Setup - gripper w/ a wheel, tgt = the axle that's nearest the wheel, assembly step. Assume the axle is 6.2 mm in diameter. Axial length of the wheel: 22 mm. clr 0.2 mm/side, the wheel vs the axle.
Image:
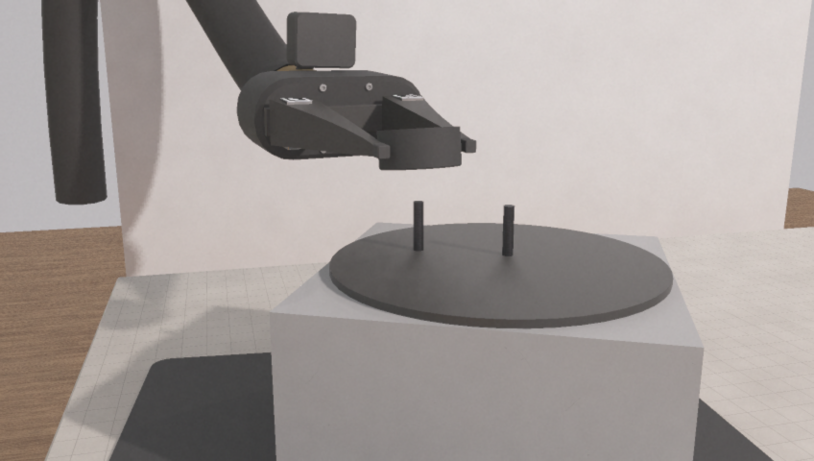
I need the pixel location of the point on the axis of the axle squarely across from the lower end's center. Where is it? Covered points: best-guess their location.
[418, 167]
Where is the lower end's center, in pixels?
[420, 167]
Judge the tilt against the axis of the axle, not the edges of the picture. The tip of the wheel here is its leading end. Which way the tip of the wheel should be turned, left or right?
It should be turned to the left.
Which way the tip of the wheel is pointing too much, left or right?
It points too much to the right.
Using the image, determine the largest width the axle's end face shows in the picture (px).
11 px
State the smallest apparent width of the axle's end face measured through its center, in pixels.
2 px
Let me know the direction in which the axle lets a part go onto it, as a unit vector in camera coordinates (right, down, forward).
[0.00, 0.97, 0.24]
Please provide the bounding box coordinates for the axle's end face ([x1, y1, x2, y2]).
[413, 200, 423, 202]
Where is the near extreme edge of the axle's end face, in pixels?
[418, 202]
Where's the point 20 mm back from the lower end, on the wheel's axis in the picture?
[418, 132]
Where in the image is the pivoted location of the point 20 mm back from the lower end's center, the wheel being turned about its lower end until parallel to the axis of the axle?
[420, 132]
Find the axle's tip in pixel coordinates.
[418, 201]
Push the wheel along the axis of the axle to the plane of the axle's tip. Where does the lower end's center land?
[420, 201]
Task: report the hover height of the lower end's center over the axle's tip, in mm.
19.6 mm
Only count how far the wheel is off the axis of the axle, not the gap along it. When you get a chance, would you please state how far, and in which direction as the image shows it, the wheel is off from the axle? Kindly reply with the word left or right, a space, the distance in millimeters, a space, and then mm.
right 1.0 mm
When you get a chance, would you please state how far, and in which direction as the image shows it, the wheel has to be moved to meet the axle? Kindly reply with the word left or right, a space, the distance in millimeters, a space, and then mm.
left 1.0 mm
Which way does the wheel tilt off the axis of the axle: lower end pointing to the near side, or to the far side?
Near side
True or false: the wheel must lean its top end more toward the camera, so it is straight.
True
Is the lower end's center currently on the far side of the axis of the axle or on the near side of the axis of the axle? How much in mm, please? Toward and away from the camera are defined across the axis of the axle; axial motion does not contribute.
Hard to tell from this view: somewhere between 9.0 mm to the near side and 4.0 mm to the far side. A closer look or another angle would help.
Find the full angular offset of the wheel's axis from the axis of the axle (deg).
7°
